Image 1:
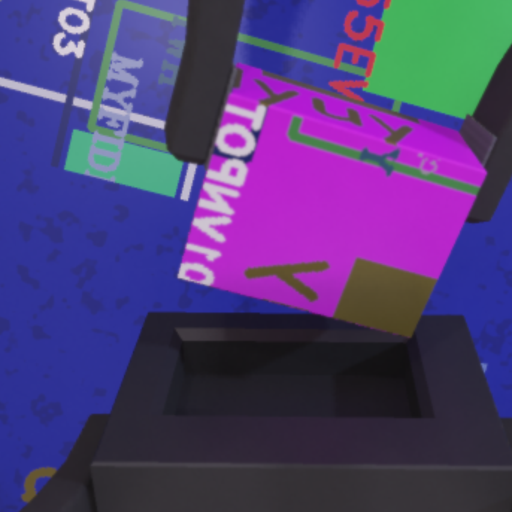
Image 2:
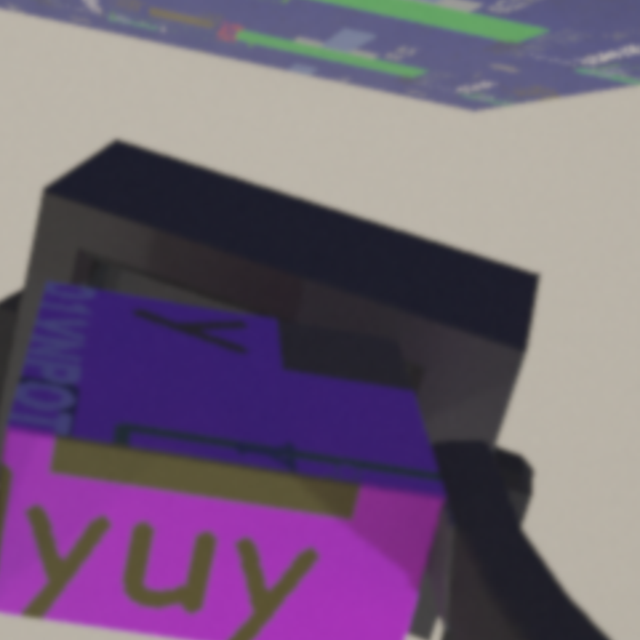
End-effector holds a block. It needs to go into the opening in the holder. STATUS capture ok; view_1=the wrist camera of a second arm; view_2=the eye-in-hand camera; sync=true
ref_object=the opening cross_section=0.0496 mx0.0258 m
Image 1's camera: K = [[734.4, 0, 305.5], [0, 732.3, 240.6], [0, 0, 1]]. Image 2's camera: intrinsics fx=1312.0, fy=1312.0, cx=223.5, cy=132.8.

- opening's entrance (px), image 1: (293, 369)
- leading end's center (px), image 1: (295, 280)
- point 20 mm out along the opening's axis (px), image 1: (293, 284)
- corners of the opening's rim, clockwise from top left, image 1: (181, 332), (406, 335), (423, 411), (160, 408)
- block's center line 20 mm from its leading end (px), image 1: (326, 195)
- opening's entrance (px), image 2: (223, 394)
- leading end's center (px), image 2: (208, 386)
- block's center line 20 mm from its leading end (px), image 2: (208, 468)
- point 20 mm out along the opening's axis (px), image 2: (181, 457)
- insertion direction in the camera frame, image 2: [0.28, -0.24, 0.93]
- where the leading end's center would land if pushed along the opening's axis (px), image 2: (239, 341)
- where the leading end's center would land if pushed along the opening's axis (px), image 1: (295, 343)

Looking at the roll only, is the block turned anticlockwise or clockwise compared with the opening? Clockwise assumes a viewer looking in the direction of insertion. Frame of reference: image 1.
anticlockwise

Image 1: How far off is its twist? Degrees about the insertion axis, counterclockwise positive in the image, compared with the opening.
+2

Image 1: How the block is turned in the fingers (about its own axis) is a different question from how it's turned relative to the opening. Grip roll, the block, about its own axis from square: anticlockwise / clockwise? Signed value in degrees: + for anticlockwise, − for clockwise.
-11

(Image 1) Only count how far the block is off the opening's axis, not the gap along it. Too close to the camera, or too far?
Too far.

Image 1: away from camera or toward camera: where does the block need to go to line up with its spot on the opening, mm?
toward camera, 9 mm

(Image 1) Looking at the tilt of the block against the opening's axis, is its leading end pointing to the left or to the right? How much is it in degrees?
left, 17 degrees

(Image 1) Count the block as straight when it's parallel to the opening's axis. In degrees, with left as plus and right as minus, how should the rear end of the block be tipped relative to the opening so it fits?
+17°

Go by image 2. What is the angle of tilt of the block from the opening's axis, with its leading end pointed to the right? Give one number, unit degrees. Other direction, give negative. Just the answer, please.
-17
